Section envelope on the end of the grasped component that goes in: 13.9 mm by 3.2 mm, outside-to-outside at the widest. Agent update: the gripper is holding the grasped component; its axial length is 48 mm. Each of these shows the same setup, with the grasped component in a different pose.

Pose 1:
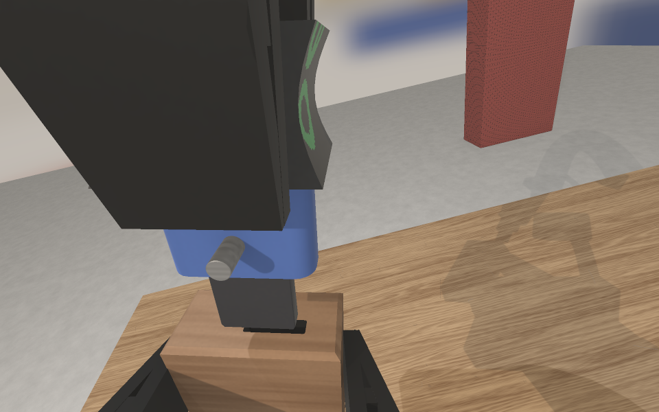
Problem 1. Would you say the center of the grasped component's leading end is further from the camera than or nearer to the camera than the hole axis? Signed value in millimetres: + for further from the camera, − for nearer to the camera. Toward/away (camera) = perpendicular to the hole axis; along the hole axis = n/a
-7.8
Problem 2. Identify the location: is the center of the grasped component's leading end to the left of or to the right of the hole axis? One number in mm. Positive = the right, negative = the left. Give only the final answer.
-2.7
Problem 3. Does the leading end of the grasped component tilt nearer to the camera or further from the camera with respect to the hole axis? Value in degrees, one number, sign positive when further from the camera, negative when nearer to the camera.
-2
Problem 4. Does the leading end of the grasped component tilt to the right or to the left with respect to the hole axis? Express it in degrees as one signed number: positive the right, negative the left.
-1
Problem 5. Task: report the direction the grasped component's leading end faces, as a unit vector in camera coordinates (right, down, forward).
[0.03, 0.89, 0.46]

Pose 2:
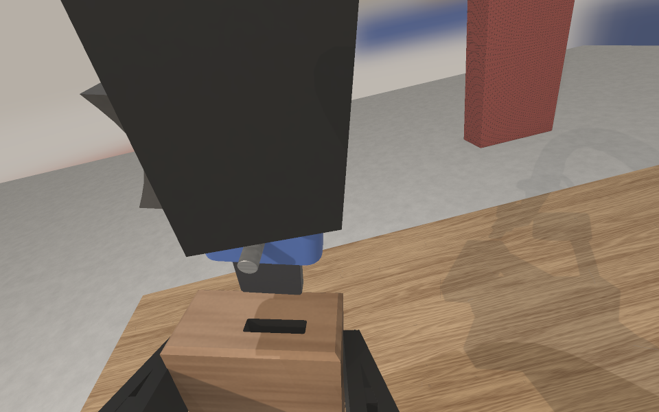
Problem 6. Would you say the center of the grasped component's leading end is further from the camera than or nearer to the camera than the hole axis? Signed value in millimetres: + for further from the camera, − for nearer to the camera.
4.0
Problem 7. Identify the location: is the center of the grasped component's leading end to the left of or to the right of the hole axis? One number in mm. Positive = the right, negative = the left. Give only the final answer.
1.0
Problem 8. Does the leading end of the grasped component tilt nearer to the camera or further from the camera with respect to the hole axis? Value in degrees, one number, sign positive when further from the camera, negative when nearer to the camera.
11
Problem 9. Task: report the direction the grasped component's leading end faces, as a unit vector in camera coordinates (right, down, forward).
[-0.02, 0.76, 0.65]

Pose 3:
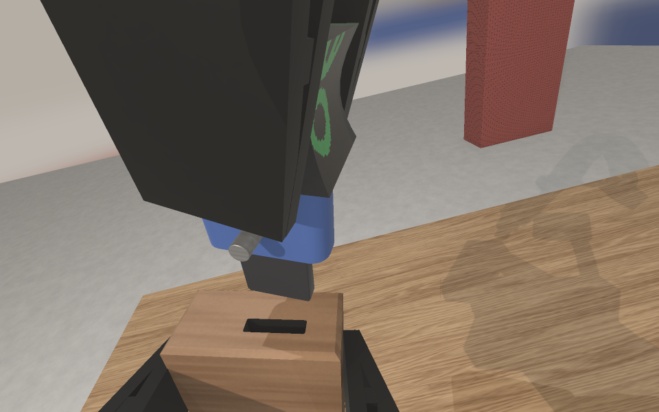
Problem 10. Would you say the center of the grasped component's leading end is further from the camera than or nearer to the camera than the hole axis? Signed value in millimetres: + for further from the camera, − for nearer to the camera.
-1.0
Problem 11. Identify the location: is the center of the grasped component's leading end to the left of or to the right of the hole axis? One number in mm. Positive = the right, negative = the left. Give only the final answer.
2.7
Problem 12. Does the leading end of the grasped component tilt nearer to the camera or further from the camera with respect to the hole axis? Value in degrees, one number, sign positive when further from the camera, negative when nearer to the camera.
6
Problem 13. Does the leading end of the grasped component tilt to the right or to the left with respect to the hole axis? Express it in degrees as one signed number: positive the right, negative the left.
1
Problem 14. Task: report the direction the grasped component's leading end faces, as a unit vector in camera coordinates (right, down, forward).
[0.03, 0.81, 0.58]

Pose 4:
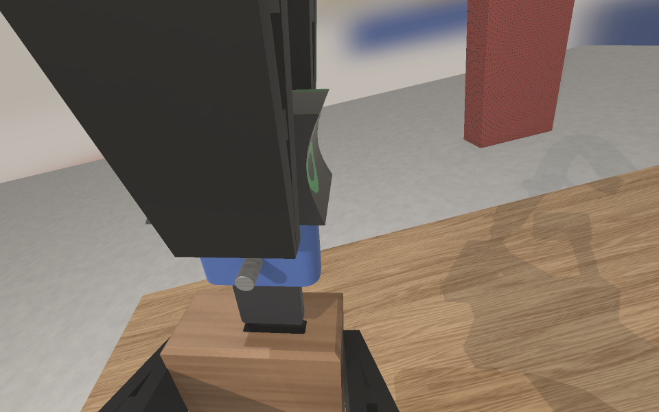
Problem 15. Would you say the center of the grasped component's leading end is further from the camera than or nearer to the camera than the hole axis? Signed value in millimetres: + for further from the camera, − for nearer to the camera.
0.0
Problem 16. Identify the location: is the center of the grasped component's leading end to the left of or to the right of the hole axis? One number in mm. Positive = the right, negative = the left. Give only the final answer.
0.0
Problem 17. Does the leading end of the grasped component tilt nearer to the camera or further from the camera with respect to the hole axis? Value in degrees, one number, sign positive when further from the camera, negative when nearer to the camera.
0
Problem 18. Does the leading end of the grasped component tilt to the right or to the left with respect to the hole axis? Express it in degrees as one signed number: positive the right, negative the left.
0
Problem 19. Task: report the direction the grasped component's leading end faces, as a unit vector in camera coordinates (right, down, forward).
[0.04, 0.87, 0.50]

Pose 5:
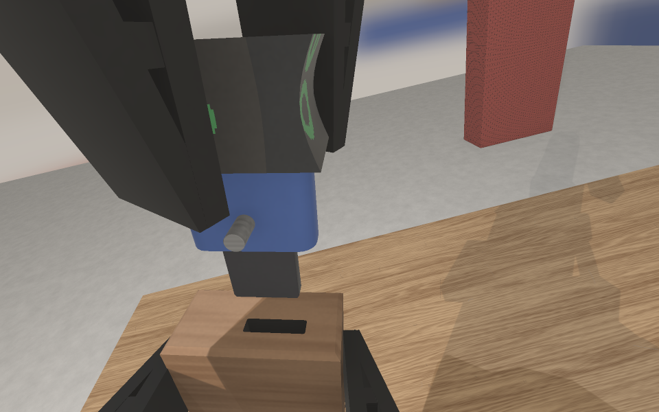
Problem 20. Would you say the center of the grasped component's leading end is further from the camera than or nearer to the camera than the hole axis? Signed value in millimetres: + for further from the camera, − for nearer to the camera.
0.1
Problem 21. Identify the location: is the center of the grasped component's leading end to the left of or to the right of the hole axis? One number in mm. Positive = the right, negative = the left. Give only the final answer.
-0.1
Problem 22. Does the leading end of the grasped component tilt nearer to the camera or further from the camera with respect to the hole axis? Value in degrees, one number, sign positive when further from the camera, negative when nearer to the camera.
0
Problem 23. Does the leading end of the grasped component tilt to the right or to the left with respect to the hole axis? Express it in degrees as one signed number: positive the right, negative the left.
0
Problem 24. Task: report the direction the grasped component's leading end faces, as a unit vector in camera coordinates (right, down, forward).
[0.04, 0.87, 0.50]

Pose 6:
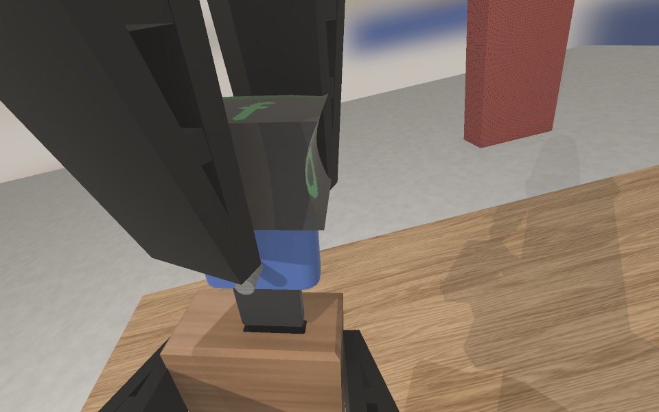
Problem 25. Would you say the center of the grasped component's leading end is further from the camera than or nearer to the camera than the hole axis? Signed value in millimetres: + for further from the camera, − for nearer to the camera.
0.2
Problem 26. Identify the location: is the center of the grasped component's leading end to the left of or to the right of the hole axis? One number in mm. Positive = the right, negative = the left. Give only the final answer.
0.0
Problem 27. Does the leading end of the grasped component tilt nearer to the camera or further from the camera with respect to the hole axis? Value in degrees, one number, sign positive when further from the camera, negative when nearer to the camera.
0
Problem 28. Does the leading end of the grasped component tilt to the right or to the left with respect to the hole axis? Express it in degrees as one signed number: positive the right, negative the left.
0
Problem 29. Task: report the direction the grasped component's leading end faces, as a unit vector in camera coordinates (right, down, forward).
[0.04, 0.86, 0.50]
